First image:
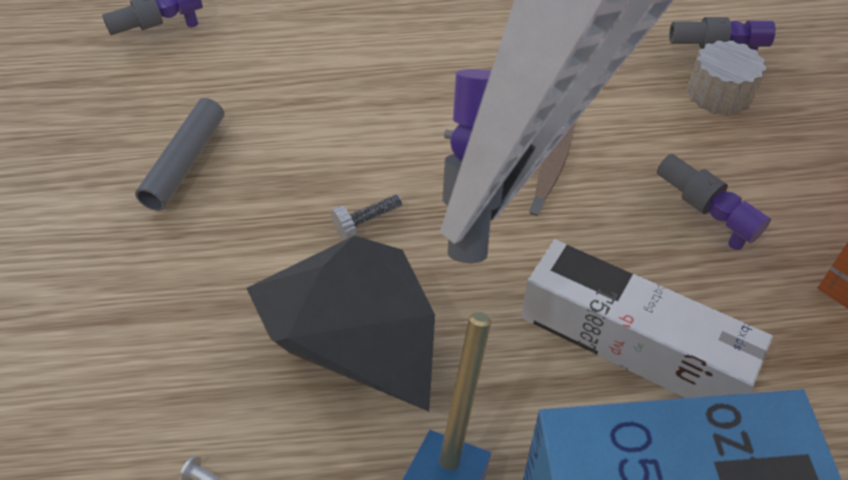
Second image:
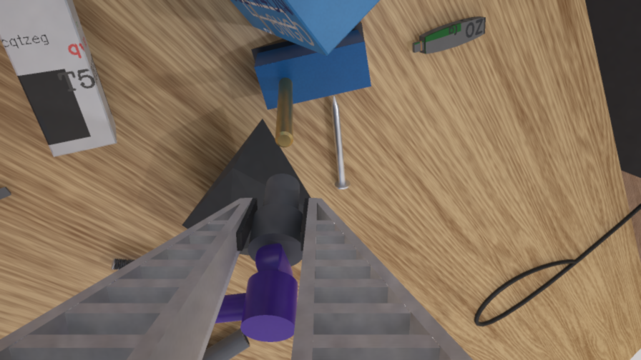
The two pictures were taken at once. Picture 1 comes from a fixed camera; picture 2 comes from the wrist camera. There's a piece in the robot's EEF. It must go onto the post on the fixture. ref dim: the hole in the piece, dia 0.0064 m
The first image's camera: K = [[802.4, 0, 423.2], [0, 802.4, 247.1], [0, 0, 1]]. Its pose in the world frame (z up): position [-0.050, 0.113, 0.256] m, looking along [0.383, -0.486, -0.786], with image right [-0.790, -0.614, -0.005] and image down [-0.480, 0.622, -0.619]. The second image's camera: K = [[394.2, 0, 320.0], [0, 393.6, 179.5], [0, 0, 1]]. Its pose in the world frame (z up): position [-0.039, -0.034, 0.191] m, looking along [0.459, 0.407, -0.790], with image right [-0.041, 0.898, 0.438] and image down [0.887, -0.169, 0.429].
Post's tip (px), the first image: x=480, y=316
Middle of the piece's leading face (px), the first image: x=467, y=255
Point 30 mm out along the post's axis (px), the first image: x=502, y=218
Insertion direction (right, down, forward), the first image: [-0.14, 0.85, 0.50]
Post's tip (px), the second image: x=284, y=140
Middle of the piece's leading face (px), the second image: x=283, y=185
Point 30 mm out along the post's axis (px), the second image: x=282, y=192
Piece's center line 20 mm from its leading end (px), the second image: x=278, y=235
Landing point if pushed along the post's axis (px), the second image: x=283, y=159
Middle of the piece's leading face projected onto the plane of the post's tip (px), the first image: x=457, y=304

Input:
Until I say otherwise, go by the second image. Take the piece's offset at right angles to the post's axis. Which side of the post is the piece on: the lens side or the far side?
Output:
the far side

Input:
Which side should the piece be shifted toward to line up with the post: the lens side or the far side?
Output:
the lens side

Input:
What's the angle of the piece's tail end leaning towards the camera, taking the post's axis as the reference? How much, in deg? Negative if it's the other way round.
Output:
-9

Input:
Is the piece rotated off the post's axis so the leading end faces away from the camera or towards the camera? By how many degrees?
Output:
9 degrees towards

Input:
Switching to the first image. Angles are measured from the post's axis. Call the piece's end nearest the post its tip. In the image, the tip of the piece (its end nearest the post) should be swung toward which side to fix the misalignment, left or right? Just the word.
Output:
left
